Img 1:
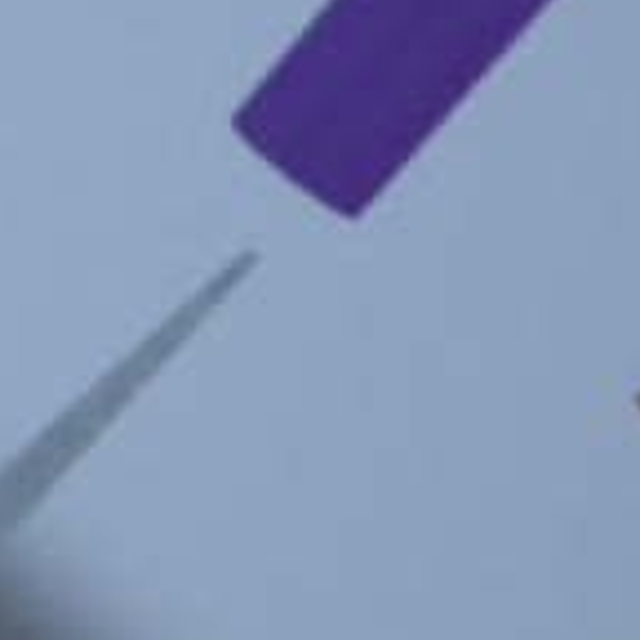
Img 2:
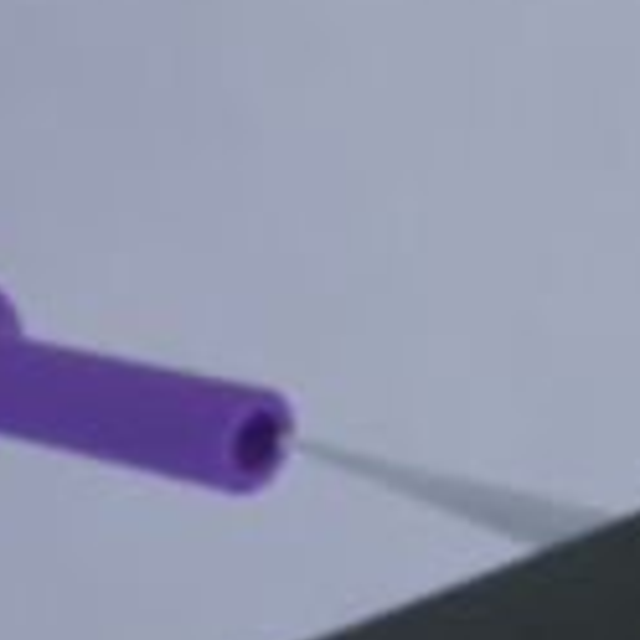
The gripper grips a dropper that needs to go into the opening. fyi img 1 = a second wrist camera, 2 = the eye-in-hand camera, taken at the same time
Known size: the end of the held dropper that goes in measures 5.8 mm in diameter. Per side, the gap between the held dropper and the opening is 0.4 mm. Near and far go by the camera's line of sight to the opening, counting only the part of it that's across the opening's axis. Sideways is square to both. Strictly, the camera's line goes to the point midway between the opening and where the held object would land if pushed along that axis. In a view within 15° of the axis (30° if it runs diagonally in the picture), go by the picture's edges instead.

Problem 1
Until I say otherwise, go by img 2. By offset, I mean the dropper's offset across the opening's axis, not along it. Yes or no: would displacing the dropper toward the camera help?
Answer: No
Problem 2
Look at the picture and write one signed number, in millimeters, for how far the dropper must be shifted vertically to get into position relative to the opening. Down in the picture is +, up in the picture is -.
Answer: +1 mm
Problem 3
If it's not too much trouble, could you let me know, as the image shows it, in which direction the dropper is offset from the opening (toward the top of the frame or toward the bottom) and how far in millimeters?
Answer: Toward the top of the frame, 1 mm
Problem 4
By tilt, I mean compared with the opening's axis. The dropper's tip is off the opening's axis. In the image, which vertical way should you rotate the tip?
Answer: Down
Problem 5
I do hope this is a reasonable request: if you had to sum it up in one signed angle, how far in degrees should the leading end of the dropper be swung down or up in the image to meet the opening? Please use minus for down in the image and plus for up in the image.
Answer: -4°
